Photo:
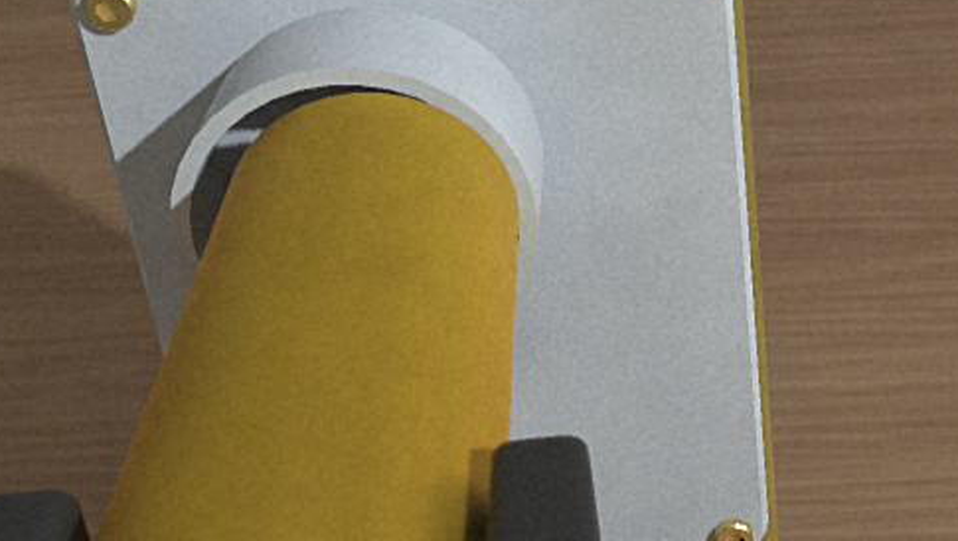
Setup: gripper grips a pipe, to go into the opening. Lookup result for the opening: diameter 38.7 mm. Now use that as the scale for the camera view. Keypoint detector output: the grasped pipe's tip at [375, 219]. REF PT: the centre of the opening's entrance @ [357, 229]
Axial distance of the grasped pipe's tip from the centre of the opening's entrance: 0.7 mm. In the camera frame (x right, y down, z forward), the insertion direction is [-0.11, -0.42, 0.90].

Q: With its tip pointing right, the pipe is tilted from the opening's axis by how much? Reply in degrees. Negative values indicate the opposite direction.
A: -2
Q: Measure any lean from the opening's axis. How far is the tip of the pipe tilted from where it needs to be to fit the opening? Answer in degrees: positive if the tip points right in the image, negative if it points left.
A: -2°
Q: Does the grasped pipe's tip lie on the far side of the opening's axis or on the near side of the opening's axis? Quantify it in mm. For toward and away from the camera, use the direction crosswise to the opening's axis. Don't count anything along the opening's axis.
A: near side, 2 mm
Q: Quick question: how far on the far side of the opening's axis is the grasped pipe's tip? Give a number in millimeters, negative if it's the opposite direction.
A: -2
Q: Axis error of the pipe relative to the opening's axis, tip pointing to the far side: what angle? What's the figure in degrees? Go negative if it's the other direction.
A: -1
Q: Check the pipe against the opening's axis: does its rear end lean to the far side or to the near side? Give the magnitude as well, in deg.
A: far side, 1 deg
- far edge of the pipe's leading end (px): [343, 331]
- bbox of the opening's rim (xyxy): [190, 84, 519, 361]
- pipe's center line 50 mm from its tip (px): [315, 510]
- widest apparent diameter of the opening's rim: 330 px
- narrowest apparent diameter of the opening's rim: 274 px
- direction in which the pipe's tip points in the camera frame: [-0.13, -0.44, 0.89]
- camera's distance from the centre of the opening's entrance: 19.3 cm
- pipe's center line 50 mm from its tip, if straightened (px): [300, 501]
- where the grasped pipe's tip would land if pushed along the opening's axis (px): [376, 215]
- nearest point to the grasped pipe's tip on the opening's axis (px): [356, 232]
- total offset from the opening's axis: 3 mm
